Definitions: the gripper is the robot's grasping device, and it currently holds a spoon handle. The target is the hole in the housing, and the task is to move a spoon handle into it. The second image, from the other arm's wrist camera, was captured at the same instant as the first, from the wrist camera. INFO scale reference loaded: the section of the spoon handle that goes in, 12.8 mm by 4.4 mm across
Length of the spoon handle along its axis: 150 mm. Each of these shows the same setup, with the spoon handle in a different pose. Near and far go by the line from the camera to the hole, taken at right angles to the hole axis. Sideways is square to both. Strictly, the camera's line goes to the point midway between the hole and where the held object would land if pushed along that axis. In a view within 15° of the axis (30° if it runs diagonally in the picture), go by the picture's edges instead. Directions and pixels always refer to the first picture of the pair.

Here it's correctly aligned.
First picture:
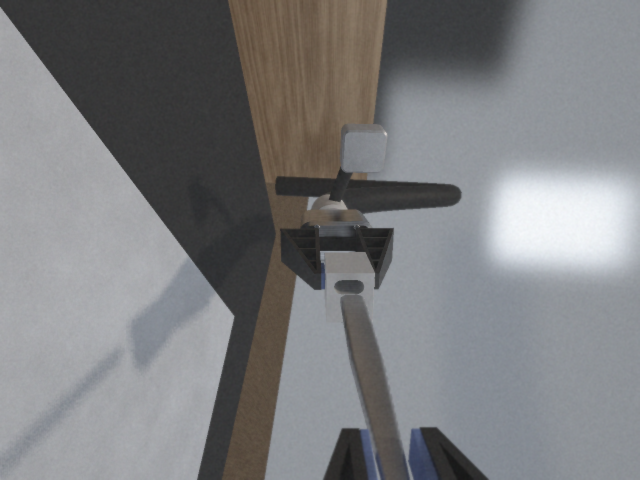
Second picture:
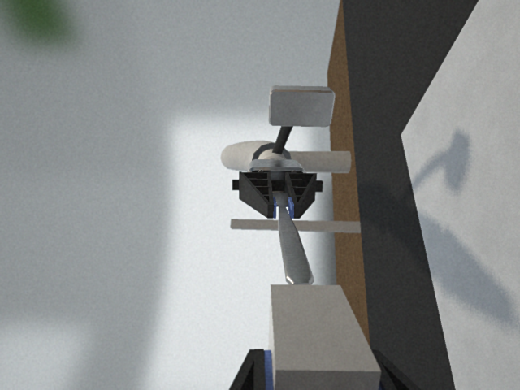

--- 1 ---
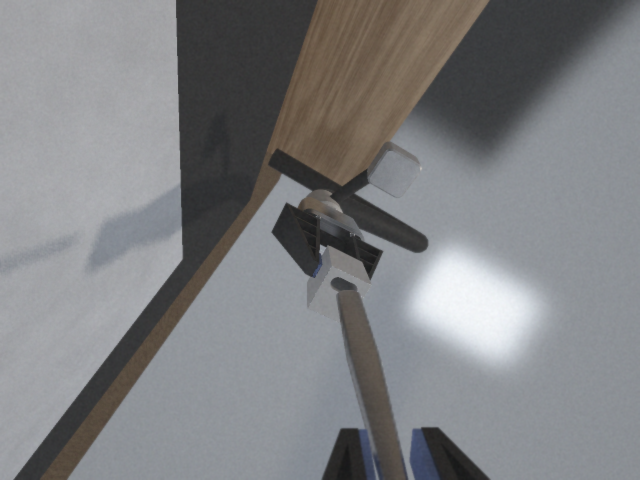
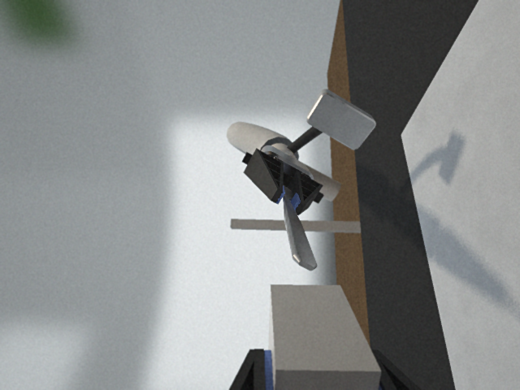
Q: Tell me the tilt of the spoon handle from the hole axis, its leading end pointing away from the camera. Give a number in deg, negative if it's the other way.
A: 0.2
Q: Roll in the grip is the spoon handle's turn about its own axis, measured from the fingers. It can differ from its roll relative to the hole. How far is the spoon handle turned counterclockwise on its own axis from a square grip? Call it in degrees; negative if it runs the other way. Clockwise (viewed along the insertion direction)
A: 0.0
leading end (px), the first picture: [347, 292]
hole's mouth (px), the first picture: [343, 286]

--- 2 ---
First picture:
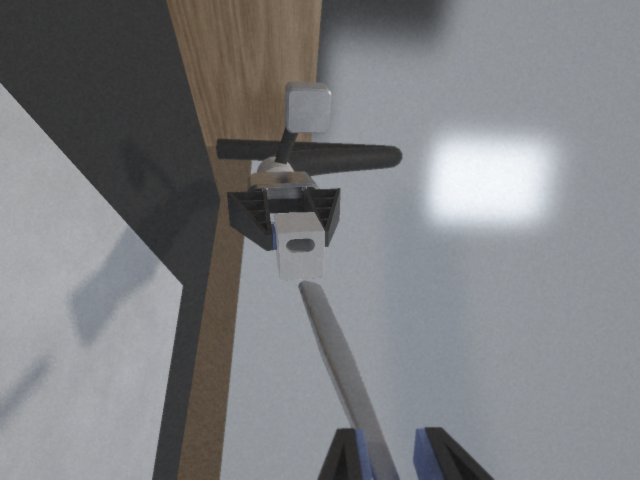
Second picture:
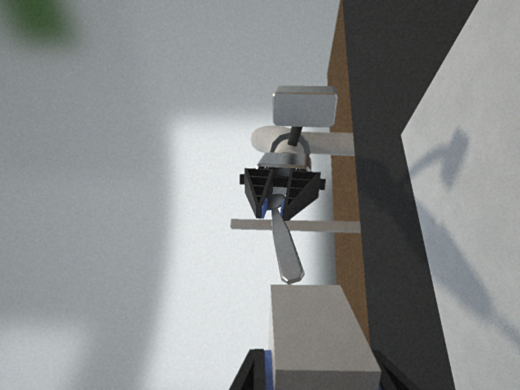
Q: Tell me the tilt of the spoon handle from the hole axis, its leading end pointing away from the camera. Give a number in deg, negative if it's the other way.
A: -0.1
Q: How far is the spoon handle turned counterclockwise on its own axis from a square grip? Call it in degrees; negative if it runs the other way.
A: -19.0
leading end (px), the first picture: [308, 283]
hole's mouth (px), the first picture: [300, 245]

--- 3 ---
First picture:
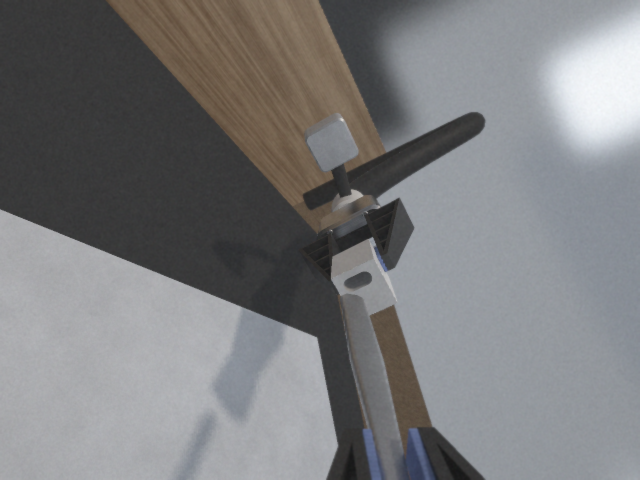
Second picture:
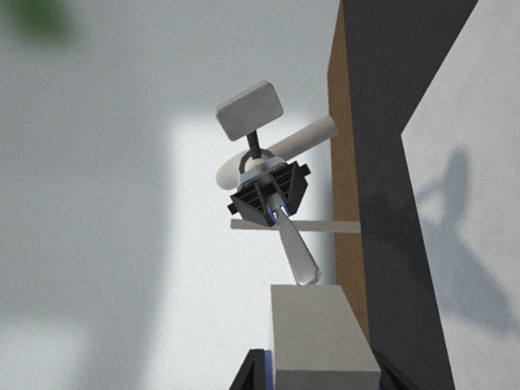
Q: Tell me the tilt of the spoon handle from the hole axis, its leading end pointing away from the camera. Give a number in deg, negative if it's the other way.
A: 0.3
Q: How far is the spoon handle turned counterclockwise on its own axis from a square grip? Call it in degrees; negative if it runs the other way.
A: -10.0
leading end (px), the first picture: [351, 296]
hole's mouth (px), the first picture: [357, 281]

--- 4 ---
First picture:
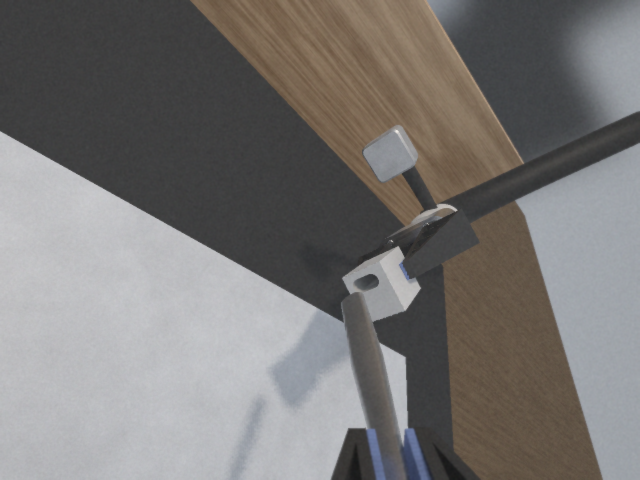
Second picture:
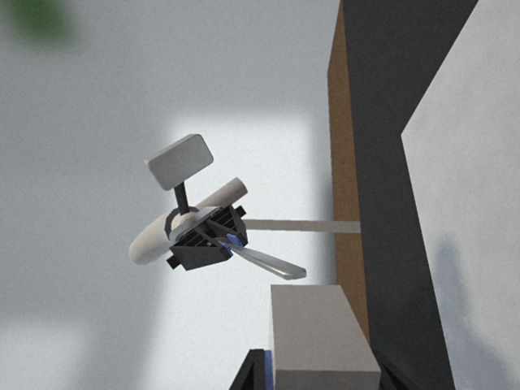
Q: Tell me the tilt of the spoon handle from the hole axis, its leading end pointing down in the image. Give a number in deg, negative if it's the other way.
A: -2.0
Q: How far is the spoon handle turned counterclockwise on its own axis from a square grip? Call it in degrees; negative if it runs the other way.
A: 31.5
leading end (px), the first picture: [351, 296]
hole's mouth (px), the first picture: [365, 283]

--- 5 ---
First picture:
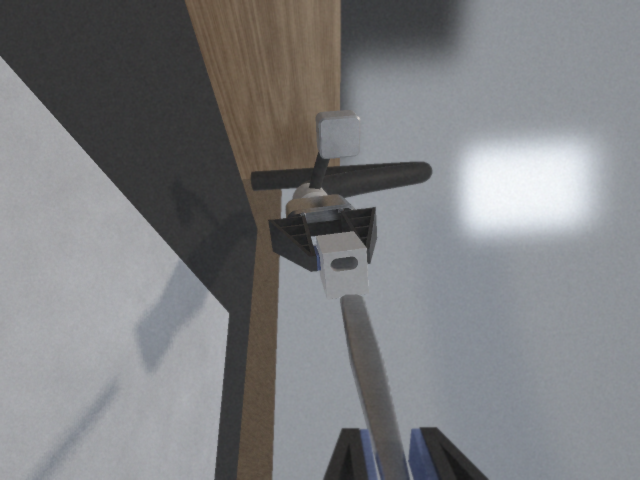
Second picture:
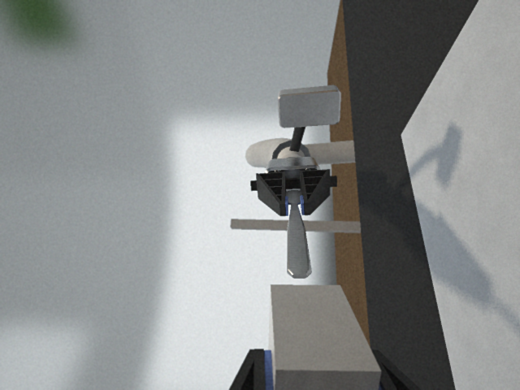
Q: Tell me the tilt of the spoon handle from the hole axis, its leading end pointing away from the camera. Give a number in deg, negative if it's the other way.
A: 3.4
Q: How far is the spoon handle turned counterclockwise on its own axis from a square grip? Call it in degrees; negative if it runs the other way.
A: 0.0
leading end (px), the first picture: [351, 296]
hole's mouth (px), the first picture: [344, 264]
